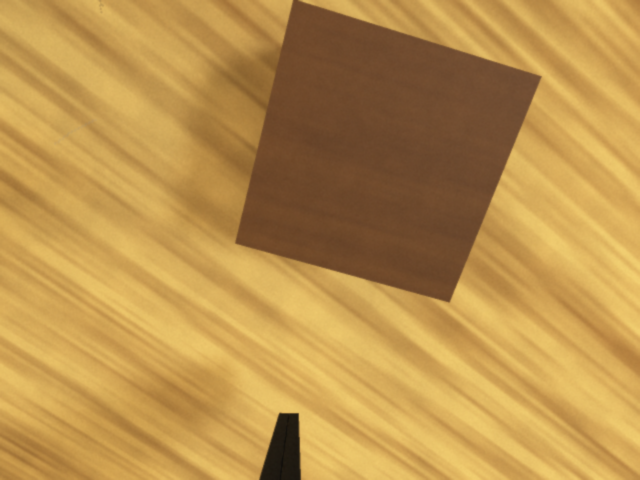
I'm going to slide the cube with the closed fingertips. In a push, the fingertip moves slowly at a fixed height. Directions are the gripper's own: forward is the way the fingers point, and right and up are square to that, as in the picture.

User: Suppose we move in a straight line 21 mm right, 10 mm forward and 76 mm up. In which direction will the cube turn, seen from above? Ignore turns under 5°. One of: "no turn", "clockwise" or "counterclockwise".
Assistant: no turn

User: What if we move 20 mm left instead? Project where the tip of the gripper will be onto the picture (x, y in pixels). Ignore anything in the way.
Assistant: [217, 427]

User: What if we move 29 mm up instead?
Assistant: [287, 343]

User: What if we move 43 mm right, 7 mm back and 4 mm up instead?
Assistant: [456, 442]
